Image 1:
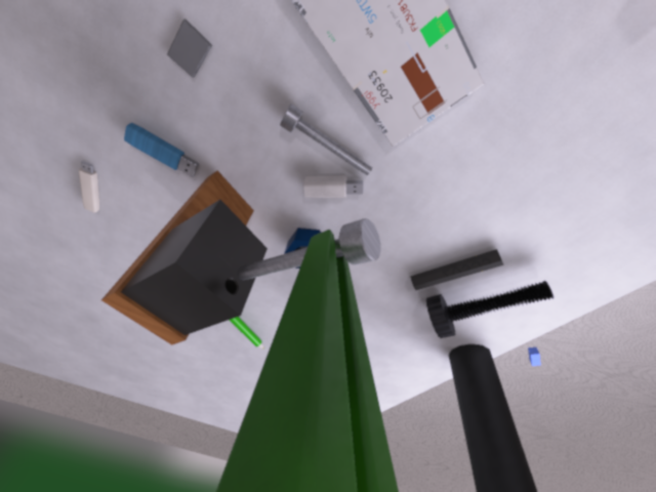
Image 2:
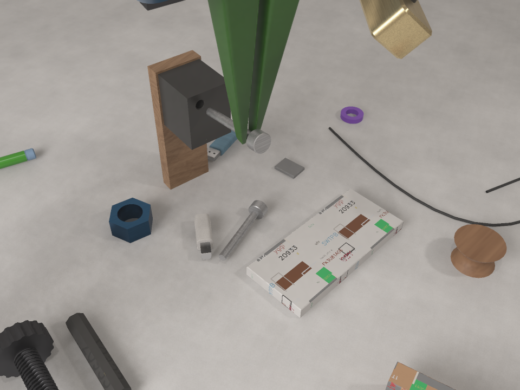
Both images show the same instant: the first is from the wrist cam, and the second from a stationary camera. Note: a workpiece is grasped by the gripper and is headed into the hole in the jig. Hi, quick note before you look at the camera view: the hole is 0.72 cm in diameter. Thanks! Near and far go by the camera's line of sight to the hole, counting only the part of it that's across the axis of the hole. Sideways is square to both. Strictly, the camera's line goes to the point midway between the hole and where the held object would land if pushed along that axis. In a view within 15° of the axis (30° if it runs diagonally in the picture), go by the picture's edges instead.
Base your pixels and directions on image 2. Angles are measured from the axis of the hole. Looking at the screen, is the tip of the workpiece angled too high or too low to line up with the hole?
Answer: Too low

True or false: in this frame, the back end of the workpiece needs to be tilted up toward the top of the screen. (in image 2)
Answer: False

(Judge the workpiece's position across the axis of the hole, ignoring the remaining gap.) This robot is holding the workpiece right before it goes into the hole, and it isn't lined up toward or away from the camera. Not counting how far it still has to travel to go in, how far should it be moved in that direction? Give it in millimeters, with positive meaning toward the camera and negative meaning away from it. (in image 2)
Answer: +3.4 mm

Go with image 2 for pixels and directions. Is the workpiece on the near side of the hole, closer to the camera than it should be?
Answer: No

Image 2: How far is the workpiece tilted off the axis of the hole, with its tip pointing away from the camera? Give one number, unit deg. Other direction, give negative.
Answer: 9

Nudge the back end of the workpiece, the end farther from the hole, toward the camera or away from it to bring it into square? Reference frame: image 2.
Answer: Away from it

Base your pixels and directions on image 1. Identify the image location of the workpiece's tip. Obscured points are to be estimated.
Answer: (243,273)

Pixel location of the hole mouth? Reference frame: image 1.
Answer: (232,285)

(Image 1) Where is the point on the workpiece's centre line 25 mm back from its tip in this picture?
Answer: (283,262)

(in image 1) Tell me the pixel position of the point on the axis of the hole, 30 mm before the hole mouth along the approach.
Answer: (281,265)

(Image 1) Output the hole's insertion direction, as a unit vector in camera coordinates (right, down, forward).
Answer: [-0.83, 0.35, 0.44]

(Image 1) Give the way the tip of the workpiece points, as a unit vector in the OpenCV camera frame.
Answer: [-0.81, 0.22, 0.55]

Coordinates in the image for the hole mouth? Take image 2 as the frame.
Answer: (200,104)

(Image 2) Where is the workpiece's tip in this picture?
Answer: (210,111)

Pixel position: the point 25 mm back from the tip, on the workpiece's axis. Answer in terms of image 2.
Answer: (228,122)

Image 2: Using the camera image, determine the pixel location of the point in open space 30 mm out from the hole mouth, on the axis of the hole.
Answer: (223,124)

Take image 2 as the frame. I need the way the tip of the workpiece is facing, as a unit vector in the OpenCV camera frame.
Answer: [-0.59, -0.42, 0.69]

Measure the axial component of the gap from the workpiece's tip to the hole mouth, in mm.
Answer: 8.7

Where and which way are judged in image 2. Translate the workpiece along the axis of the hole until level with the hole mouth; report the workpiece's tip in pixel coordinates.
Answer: (203,106)

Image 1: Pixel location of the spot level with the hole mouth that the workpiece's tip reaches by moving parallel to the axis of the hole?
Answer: (229,279)
